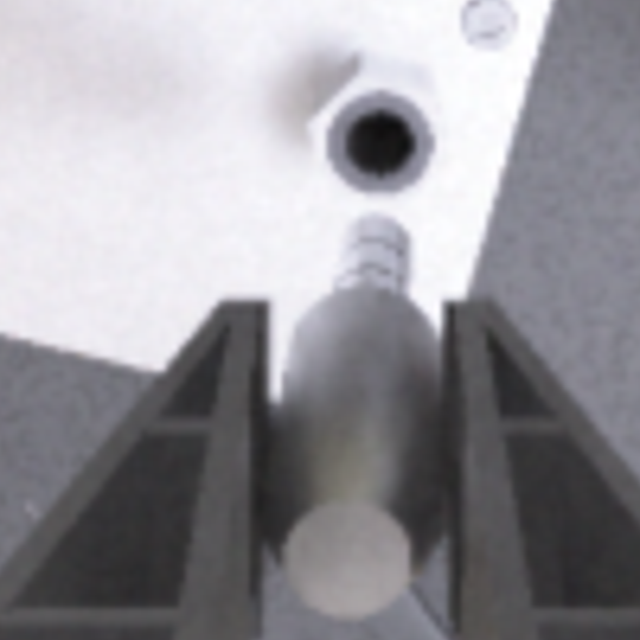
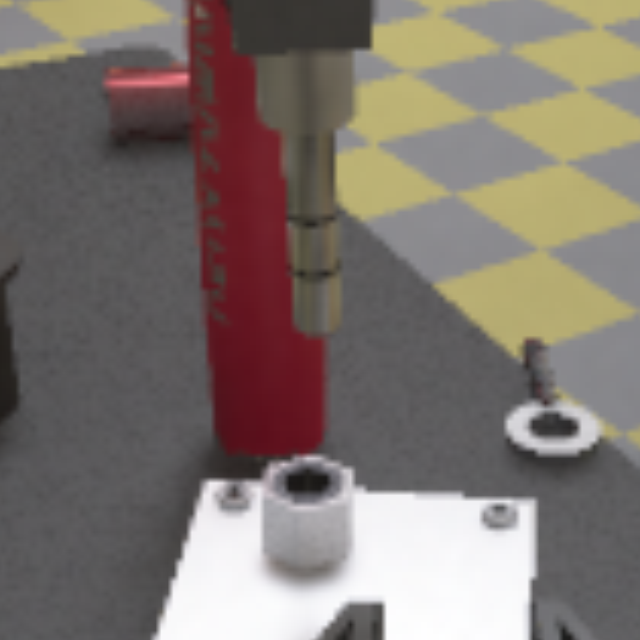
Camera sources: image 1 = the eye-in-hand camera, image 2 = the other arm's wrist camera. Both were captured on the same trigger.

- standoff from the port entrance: 24.7 mm
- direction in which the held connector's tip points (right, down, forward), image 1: [0.03, -0.28, 0.96]
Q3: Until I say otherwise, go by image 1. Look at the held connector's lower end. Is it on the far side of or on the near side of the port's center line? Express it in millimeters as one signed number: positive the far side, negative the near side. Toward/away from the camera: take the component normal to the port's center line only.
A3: 1.7
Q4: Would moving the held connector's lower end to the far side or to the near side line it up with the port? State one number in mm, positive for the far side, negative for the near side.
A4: -1.7
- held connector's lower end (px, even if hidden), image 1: (376,244)
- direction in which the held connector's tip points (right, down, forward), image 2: [0.00, 0.78, 0.63]
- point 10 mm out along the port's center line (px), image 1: (380,174)
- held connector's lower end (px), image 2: (318,328)
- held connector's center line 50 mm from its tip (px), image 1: (356,460)
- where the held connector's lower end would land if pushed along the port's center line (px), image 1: (374,161)
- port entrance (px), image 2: (307,482)
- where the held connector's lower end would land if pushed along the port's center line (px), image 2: (320,483)
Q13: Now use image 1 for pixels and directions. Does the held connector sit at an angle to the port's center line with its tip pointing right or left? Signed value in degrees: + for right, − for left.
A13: 2
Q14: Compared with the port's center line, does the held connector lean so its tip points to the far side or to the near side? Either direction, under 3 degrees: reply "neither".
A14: neither
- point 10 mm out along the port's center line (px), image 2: (306,421)
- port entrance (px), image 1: (380,143)
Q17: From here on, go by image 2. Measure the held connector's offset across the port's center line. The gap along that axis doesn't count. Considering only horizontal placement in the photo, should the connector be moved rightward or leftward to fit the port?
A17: It should be moved leftward.
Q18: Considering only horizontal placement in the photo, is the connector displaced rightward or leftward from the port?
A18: It's displaced rightward.
